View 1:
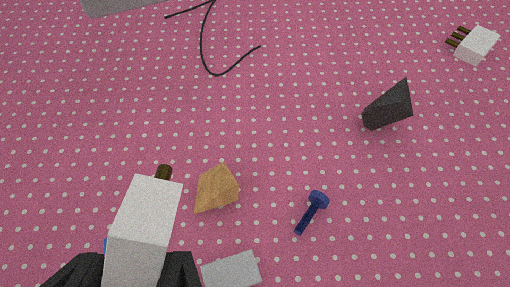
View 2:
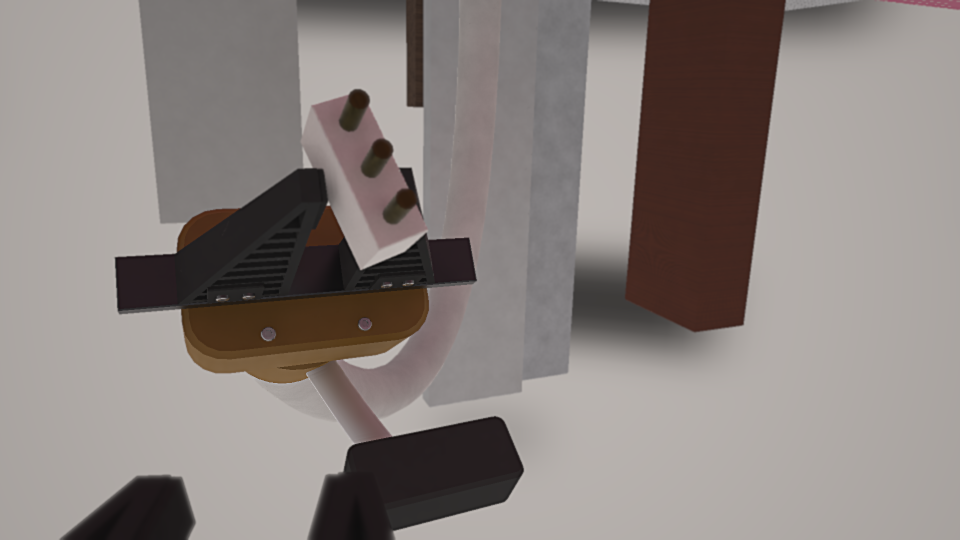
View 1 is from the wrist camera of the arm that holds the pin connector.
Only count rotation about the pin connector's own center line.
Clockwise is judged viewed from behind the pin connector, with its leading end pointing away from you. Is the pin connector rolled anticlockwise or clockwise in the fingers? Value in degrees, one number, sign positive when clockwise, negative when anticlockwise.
18

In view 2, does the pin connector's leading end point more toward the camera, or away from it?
Toward

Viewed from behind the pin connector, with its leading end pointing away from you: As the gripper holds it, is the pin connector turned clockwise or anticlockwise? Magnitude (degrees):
Clockwise, 18°
